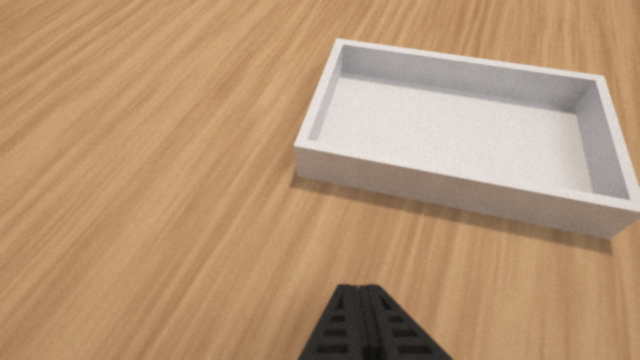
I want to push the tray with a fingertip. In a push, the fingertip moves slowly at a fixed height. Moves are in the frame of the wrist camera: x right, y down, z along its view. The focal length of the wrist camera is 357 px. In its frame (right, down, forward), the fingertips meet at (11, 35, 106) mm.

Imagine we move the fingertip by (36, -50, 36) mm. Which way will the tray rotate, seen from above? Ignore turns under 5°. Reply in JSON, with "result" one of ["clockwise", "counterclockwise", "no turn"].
{"result": "no turn"}
